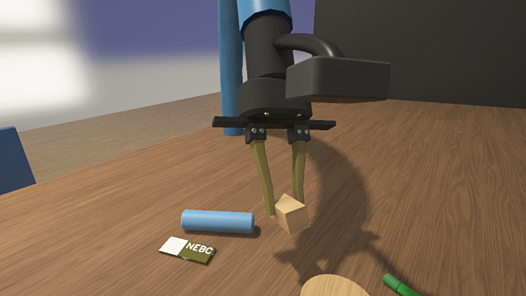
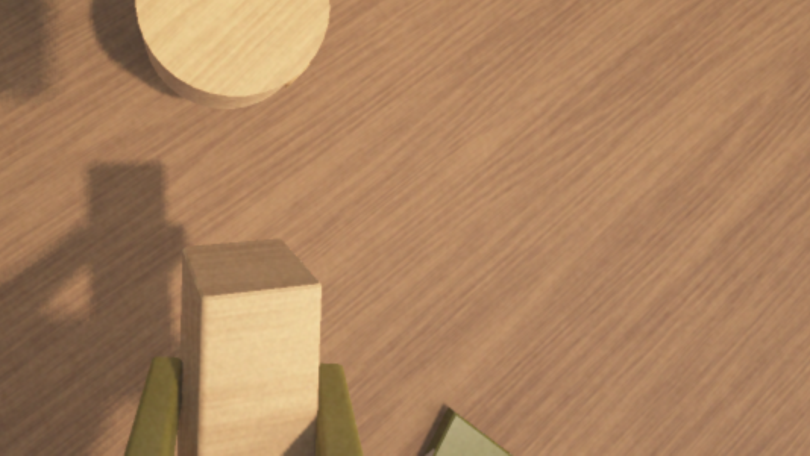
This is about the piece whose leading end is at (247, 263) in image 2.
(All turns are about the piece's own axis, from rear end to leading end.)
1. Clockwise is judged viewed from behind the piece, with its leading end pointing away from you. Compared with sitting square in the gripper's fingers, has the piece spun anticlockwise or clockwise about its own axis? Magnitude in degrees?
clockwise, 17°

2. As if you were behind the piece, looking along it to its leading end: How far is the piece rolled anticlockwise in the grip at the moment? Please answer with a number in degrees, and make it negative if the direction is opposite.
-17

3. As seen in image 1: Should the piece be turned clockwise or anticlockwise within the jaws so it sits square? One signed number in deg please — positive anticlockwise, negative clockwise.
-17

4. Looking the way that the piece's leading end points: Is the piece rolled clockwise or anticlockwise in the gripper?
clockwise
